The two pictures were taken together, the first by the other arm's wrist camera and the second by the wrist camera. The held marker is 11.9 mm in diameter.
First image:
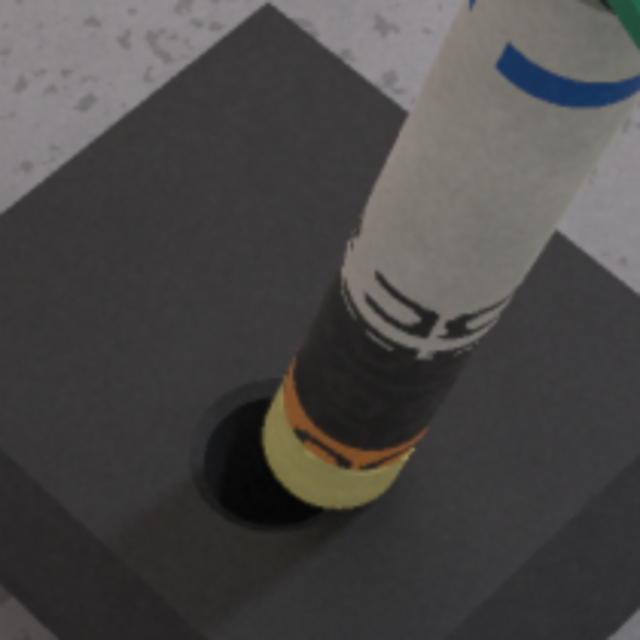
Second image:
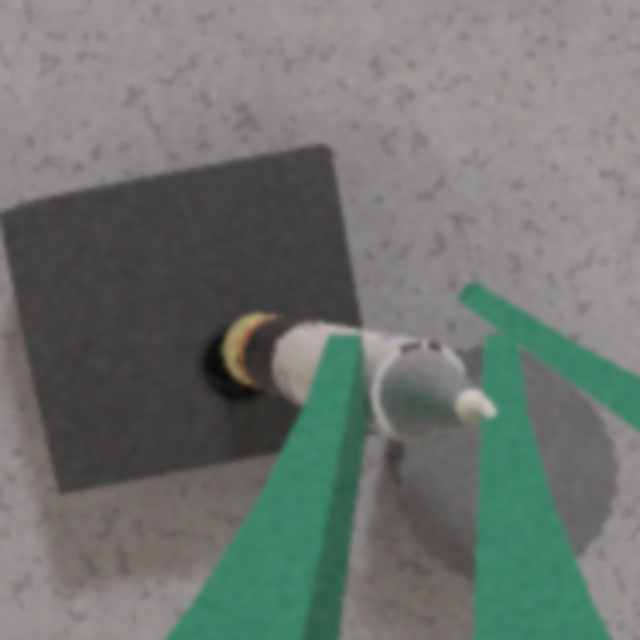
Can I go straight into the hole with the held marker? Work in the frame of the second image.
Not yet. Tilt the held marker's tail end 14 deg to the left and 5 deg toward the bottom of the picture, pivoting on its leading end. Move the held marker 3.4 mm to the left and 3.4 mm toward the bottom of the picture. Then slide it straight in.
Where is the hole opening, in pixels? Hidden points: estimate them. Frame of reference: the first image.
(276, 454)
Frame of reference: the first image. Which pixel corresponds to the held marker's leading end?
(331, 444)
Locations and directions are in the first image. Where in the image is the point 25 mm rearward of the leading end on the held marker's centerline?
(395, 329)
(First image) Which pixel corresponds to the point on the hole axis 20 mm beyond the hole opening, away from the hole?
(265, 331)
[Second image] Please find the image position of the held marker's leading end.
(258, 349)
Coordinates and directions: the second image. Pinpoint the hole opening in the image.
(238, 366)
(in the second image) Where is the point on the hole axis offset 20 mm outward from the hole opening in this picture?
(235, 388)
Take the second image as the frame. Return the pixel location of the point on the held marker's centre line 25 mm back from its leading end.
(295, 359)
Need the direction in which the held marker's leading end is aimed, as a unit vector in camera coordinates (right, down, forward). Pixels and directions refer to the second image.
[-0.39, -0.09, 0.92]
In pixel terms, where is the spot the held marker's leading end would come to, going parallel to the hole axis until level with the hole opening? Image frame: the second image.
(258, 346)
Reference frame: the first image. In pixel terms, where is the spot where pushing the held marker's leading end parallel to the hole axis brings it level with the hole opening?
(332, 462)
